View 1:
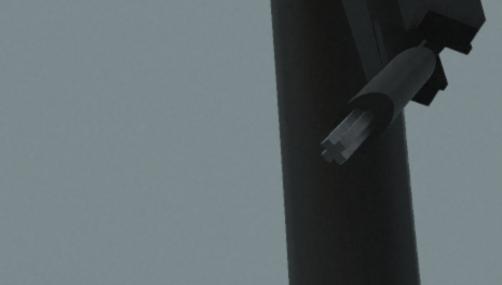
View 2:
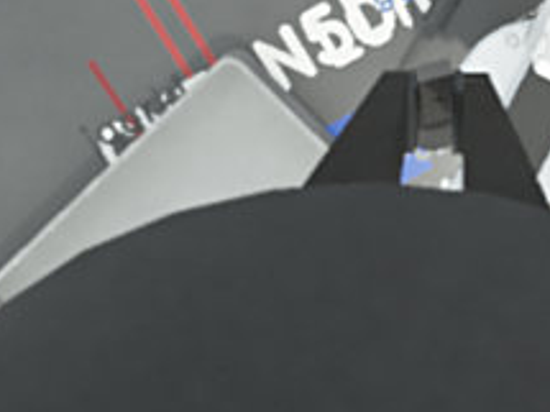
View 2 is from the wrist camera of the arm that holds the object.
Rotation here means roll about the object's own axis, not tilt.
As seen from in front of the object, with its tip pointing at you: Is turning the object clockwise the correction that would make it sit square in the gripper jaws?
no
